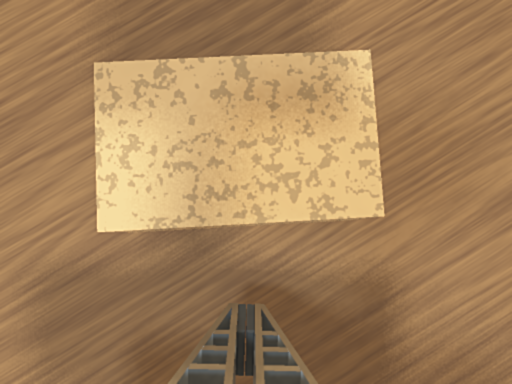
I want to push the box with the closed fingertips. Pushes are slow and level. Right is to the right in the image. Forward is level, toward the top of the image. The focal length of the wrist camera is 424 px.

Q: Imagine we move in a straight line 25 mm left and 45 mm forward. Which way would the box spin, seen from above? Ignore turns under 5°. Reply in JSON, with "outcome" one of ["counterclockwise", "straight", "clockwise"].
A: {"outcome": "clockwise"}

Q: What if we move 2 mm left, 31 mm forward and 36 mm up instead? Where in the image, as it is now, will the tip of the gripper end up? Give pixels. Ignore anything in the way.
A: [238, 222]

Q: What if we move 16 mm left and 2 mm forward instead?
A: [193, 317]

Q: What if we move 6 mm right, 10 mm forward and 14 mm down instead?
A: [263, 285]

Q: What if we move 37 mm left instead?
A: [125, 325]
